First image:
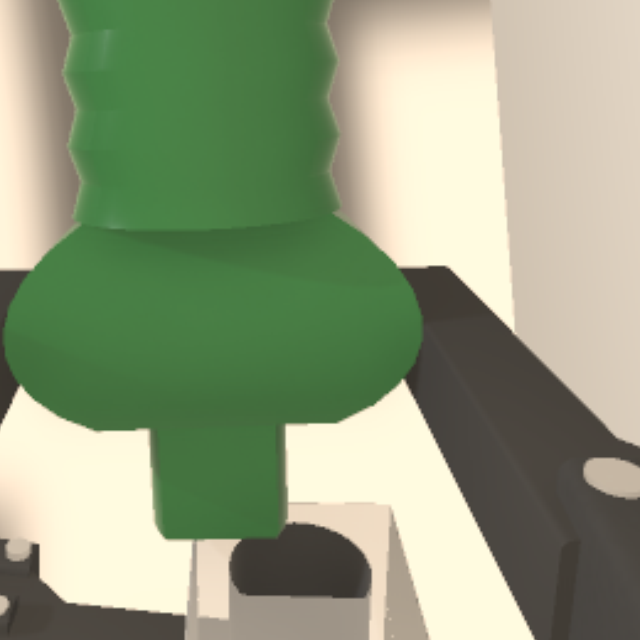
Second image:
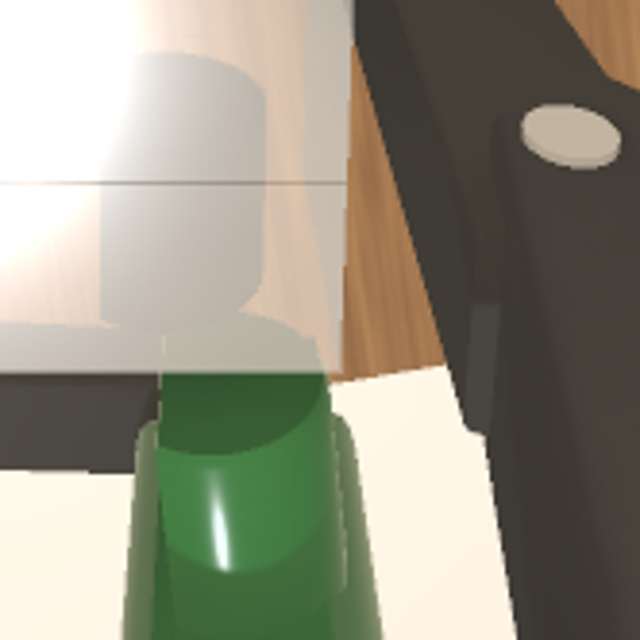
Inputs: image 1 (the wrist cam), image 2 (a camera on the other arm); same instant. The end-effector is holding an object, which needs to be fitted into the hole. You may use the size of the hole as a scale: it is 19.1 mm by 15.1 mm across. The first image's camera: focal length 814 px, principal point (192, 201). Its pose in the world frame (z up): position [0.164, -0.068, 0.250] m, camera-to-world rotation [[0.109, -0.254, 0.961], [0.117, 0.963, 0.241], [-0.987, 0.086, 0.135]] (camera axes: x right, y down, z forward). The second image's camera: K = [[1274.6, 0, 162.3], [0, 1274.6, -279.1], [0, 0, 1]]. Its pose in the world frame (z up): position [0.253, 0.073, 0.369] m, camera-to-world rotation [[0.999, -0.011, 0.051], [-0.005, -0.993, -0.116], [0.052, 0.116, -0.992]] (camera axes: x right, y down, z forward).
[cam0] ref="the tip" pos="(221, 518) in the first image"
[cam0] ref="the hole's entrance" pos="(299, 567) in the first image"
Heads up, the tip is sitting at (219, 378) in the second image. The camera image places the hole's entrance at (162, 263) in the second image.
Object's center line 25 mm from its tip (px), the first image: (213, 348)
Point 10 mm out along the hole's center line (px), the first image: (301, 502)
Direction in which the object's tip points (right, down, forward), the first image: [0.05, 0.99, 0.14]
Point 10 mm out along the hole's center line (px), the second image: (162, 355)
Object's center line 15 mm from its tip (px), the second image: (236, 527)
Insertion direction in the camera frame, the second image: [0.00, -0.98, -0.22]
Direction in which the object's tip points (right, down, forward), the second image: [-0.11, -0.98, -0.18]
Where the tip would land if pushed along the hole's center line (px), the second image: (220, 342)
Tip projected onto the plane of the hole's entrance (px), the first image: (221, 541)
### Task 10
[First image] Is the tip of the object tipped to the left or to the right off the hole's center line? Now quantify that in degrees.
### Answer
2° right
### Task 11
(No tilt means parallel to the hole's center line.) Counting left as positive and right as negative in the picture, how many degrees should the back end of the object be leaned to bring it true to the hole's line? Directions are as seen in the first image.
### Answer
-2°
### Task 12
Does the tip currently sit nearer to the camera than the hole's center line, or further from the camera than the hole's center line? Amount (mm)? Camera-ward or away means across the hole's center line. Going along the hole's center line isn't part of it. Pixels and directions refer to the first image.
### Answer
4.7 mm further
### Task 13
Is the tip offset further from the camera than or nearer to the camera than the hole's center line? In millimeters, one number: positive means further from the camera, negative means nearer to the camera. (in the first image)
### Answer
4.7
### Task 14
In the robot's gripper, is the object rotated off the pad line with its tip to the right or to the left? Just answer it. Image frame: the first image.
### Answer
Right
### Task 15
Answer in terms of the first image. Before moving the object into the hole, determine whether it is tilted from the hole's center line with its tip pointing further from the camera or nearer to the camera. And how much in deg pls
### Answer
6° nearer
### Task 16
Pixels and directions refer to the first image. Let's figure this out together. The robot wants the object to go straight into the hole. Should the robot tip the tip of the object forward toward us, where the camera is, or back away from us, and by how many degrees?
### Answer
Back away from us, 6 degrees.
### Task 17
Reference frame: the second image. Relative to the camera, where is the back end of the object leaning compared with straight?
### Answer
Toward the camera
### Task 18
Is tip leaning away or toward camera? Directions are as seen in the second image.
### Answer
away
